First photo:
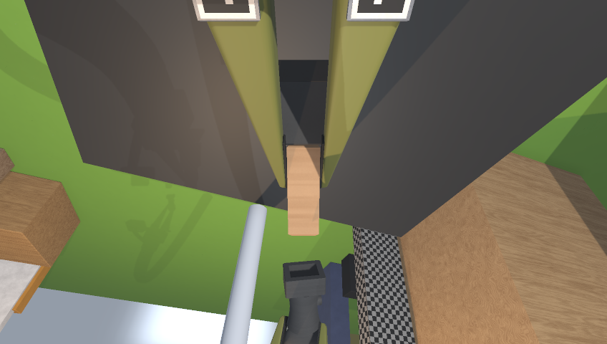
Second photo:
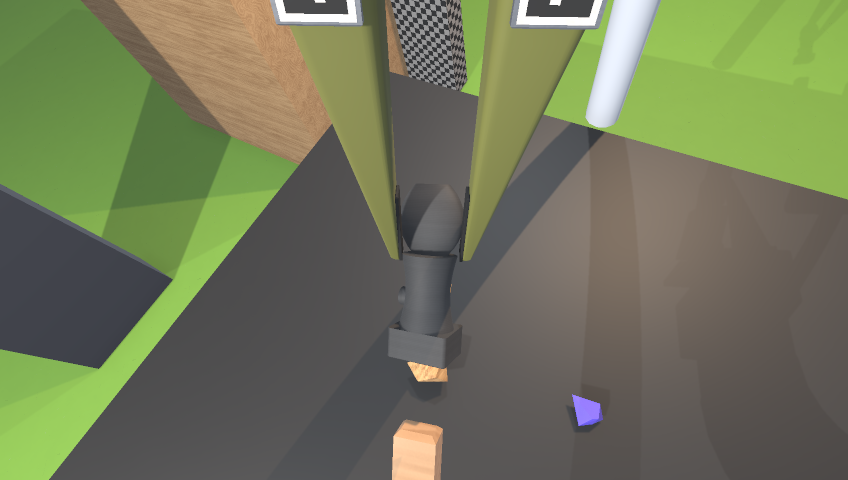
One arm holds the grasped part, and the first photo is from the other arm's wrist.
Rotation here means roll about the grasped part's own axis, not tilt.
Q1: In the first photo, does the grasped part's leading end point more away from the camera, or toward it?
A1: Toward
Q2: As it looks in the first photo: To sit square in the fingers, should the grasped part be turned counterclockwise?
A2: No
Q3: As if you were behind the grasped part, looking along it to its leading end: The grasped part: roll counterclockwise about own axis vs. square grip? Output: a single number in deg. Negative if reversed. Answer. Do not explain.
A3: -24
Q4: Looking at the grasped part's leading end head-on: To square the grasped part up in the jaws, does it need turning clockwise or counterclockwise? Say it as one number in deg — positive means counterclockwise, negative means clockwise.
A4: -24
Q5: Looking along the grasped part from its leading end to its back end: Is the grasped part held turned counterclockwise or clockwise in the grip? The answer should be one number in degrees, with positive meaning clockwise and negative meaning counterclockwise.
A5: -24
